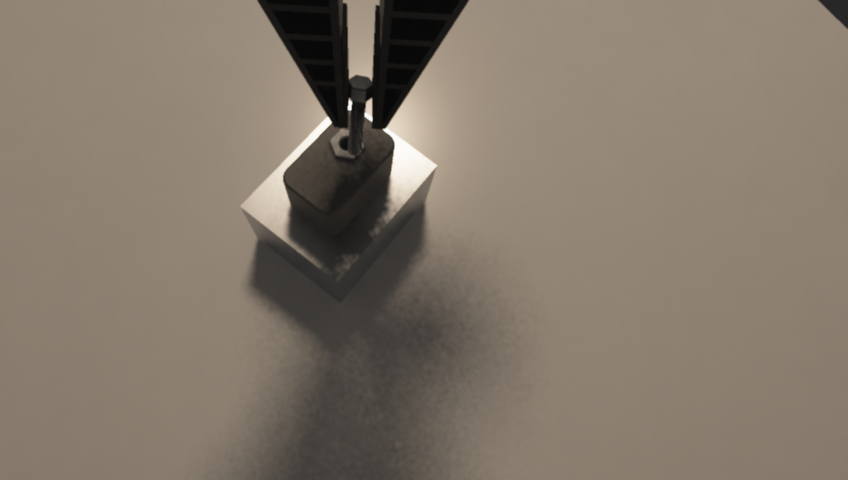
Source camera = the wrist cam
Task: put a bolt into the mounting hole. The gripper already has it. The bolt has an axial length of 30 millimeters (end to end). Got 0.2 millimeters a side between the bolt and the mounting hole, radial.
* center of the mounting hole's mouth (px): (347, 143)
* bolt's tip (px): (354, 151)
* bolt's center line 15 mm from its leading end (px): (357, 118)
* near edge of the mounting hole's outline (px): (347, 149)
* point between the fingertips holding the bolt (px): (360, 106)
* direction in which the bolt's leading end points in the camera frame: [-0.17, 0.62, 0.77]
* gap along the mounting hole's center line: 10.8 mm
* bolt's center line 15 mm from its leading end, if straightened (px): (354, 130)
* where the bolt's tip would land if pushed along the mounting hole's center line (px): (354, 164)
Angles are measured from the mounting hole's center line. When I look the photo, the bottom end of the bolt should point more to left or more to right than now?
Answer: right
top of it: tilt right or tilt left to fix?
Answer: left
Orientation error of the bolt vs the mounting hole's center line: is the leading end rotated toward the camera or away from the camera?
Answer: toward
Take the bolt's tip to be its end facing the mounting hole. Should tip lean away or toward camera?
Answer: away
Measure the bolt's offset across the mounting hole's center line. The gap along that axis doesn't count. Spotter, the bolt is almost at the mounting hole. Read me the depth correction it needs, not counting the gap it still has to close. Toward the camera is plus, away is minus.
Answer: -9.0 mm
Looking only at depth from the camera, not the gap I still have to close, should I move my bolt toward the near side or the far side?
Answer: Toward the far side.
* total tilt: 21°
